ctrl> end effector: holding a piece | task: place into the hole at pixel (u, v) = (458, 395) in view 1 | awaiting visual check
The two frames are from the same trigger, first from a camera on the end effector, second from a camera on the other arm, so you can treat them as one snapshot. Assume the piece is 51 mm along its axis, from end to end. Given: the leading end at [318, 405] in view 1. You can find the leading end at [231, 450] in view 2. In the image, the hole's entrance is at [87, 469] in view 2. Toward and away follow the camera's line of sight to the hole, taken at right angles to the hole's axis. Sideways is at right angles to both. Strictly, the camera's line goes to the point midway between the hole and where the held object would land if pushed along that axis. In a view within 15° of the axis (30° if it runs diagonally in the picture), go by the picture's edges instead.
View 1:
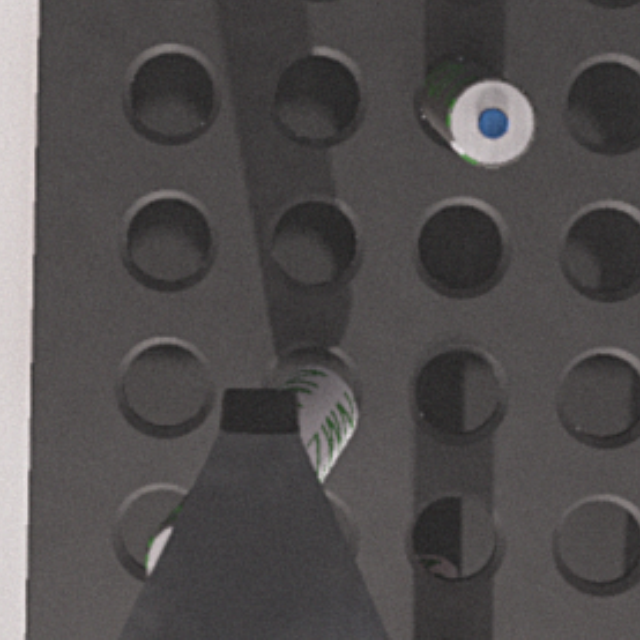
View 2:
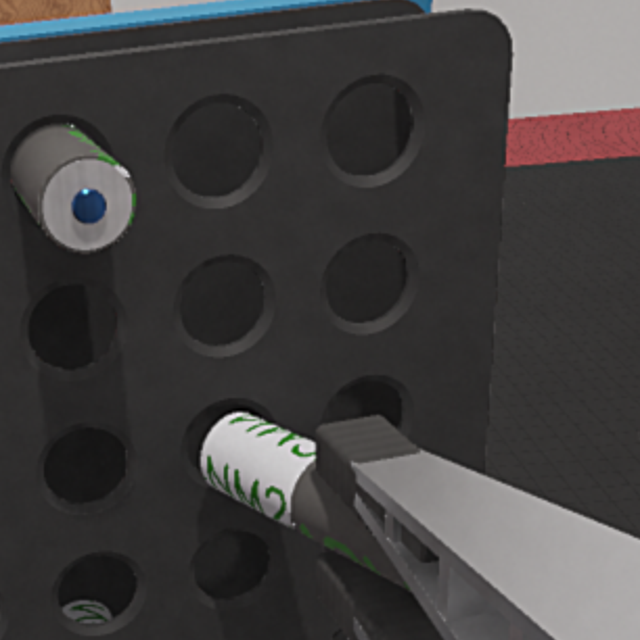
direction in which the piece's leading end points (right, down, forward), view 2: [-0.54, -0.29, 0.79]
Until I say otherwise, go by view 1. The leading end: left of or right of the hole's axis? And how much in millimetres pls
left, 24.5 mm
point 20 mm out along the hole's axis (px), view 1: [482, 451]
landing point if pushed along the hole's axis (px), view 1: [317, 395]
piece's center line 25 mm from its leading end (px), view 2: [332, 499]
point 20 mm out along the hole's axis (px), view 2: [113, 523]
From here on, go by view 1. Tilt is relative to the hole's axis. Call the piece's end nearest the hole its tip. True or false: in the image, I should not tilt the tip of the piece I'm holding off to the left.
False
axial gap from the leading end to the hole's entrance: 3.8 mm
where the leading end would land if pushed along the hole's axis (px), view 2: [224, 441]
